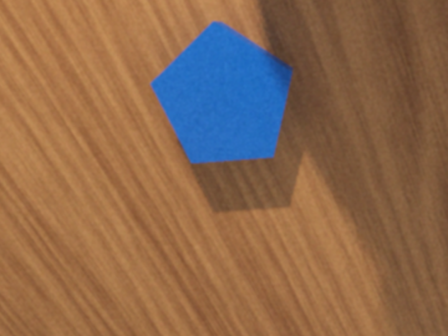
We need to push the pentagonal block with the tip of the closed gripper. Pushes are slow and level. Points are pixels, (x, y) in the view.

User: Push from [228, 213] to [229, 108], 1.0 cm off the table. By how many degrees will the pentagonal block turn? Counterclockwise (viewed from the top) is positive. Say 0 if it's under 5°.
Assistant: 0
